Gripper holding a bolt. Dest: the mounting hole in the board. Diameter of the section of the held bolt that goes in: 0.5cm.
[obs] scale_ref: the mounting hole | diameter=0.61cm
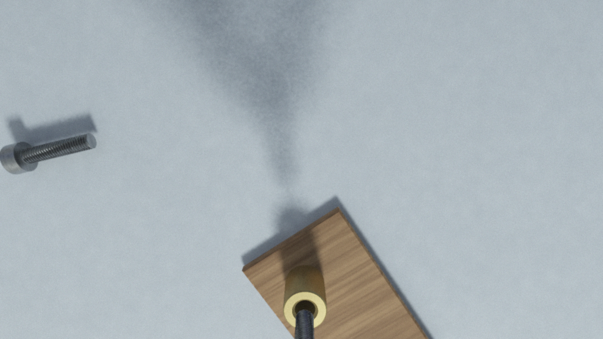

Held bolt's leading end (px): (304, 317)
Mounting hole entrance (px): (305, 310)
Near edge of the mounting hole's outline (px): (305, 301)
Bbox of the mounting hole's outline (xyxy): [294, 301, 315, 320]
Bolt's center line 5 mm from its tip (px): (304, 328)
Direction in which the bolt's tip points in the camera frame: [0.02, -0.14, 0.99]
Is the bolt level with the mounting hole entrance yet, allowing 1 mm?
No
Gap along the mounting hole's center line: 9.0 mm
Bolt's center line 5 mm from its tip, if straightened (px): (304, 329)
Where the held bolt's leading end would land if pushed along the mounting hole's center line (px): (304, 299)
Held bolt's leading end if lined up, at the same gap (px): (305, 330)
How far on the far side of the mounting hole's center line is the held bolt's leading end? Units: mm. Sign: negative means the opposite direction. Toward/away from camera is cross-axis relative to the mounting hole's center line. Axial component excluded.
-3.8
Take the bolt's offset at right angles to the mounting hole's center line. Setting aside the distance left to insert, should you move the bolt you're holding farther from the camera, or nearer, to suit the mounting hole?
Farther
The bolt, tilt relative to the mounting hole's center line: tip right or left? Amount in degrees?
Right, 1°
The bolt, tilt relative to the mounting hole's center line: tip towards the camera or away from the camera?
Away
